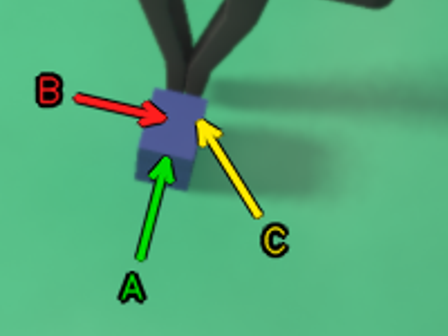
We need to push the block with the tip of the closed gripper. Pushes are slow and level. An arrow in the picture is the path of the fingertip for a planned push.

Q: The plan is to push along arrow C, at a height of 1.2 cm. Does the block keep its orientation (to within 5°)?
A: No.

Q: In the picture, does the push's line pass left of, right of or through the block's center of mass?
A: Right of it

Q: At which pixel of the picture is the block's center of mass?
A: (170, 140)

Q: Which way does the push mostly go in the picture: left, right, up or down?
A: up
